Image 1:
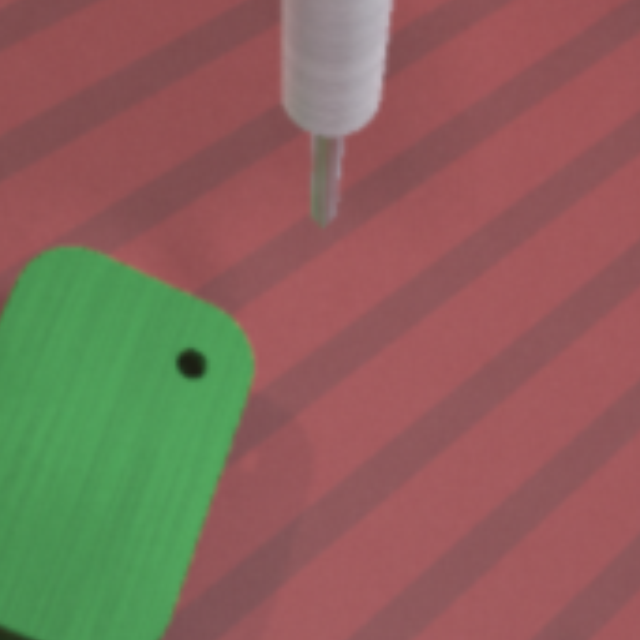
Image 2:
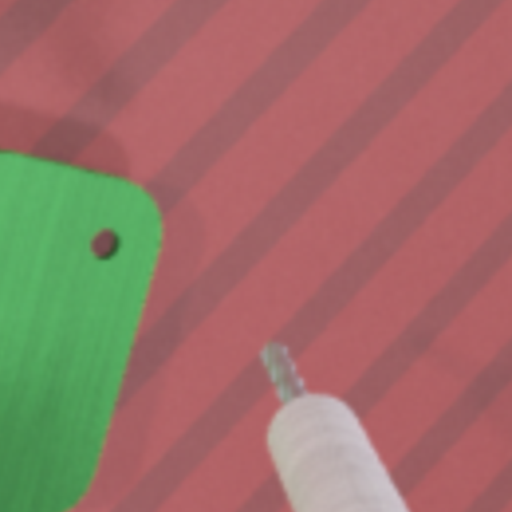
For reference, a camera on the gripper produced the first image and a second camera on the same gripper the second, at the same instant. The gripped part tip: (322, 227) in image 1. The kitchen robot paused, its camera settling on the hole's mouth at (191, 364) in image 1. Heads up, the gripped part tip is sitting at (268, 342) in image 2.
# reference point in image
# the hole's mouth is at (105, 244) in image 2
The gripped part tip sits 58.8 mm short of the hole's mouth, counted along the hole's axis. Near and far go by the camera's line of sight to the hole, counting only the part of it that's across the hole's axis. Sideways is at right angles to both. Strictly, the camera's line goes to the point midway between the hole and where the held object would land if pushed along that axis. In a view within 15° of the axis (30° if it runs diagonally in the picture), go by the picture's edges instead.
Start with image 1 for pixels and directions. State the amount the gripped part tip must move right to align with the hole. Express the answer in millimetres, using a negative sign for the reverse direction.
+0.5

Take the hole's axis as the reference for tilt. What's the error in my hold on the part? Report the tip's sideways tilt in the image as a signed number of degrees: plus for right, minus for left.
21°

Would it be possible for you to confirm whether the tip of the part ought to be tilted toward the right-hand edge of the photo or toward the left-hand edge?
It ought to be tilted toward the left-hand edge.
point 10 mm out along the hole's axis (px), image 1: (210, 344)
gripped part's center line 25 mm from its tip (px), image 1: (327, 139)
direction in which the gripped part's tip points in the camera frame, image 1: [0.02, 0.39, 0.92]
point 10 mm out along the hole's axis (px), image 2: (129, 257)
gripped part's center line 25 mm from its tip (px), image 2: (298, 405)
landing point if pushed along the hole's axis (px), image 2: (102, 248)
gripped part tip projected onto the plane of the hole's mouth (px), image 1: (188, 367)
